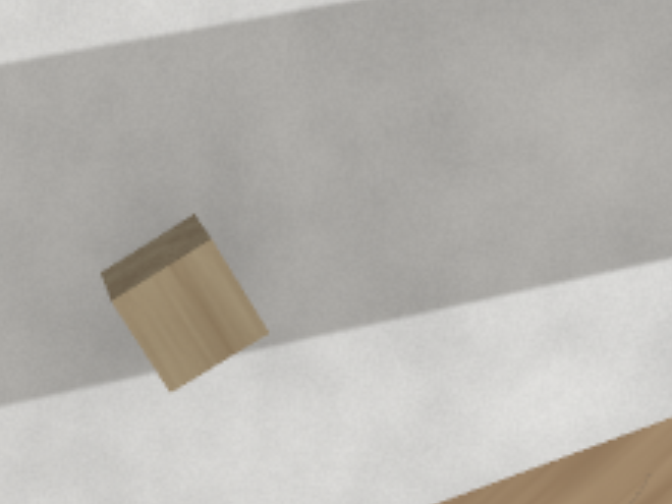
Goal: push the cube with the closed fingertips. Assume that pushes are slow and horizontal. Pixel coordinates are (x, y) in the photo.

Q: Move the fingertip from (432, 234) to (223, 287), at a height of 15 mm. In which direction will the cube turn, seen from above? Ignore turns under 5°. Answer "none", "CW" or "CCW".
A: none
